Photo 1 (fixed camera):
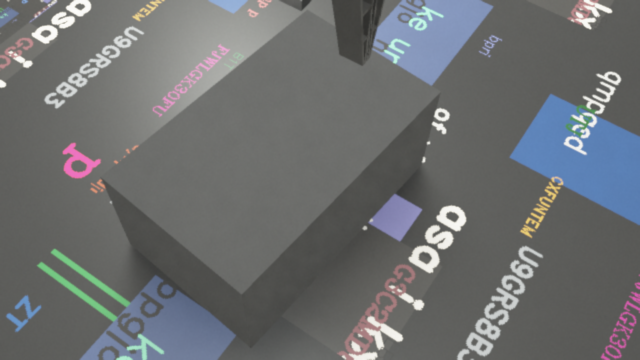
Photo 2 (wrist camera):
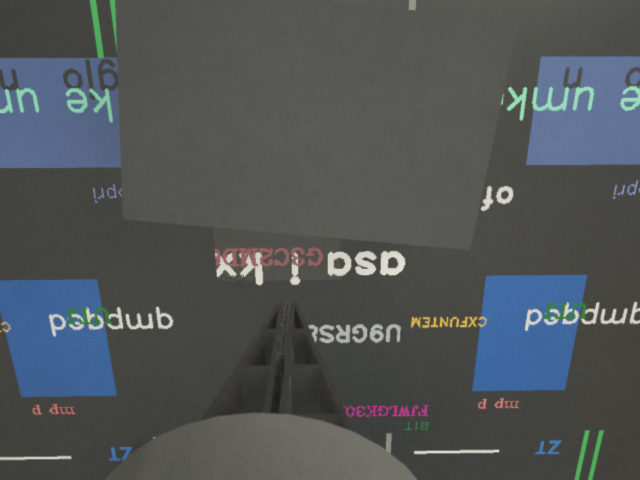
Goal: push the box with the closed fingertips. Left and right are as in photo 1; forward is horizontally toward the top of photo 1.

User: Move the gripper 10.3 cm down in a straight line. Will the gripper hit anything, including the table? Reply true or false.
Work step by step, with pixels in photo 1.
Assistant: Path of the gripper's tip: (354, 56) to (343, 170)
Height above the table: 20.4 cm to 10.1 cm
Nothing is in the way.
Answer: false
